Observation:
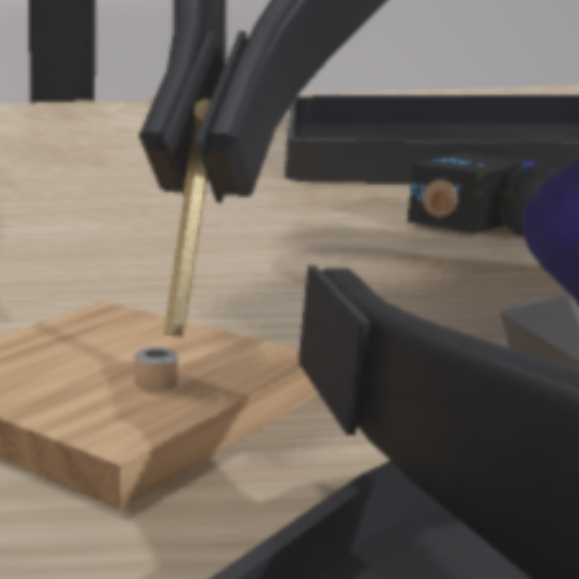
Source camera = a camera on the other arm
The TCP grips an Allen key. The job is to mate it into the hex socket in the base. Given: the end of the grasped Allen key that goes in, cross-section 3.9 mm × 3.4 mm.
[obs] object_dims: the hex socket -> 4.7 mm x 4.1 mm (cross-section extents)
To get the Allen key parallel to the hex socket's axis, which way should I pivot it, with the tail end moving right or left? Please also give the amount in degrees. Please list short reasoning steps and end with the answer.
Bottom at (173,336)
30 mm back along its center line: (197,172)
If it were straight, that would be at (177,171)
The difference has a component of 21.4 px right
At about 5.73 px/mm, that's 21.4 / 5.73 = 3.7 mm
Its tail end leans asin(3.7 / 30) = 7° that way, so its bottom points left
Final answer: 7° left
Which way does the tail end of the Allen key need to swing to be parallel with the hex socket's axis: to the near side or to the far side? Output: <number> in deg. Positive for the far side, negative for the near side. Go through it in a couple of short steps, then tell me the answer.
If it were straight, the Allen key would be seen about 71° from end-on
It's seen about 90° from end-on
Its tail end leans 90 - 71 = 19° to the far side, so its bottom points to the near side
Final answer: -19
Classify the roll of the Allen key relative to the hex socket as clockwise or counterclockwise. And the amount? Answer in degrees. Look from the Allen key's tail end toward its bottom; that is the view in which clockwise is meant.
Unclear from this view: somewhere between 21° clockwise and 34° counterclockwise. I'd look again from closer, or from another side.
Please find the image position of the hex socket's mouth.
(156,353)
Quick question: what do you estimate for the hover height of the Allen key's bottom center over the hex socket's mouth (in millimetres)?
3.1
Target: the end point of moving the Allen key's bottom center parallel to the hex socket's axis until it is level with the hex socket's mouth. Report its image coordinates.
(173,352)
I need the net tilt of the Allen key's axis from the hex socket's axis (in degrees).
21
